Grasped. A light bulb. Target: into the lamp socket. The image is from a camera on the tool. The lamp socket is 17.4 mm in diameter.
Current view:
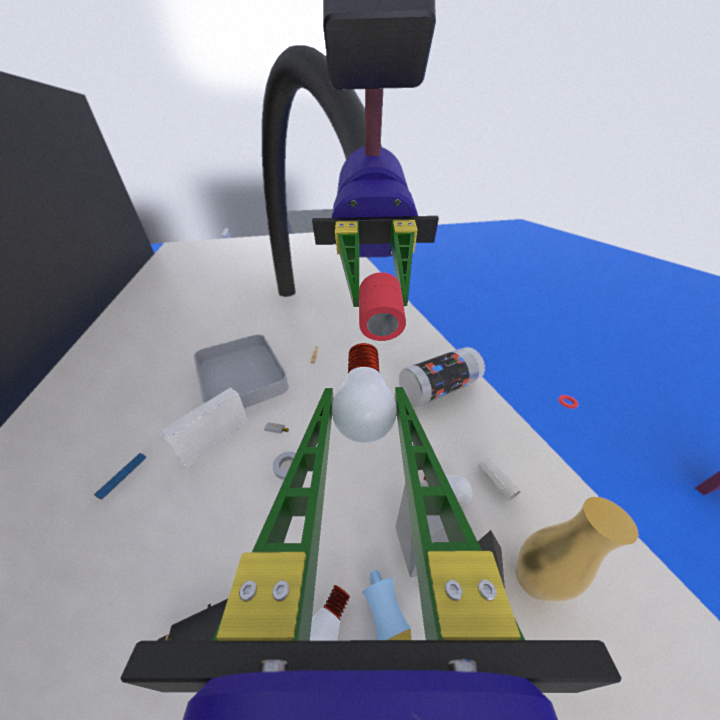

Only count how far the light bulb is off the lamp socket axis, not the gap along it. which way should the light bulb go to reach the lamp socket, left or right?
right
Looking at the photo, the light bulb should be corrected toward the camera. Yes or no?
Yes
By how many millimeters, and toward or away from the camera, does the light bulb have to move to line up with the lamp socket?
9.6 mm toward the camera.
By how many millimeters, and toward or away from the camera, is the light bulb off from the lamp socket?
9.6 mm away from the camera.
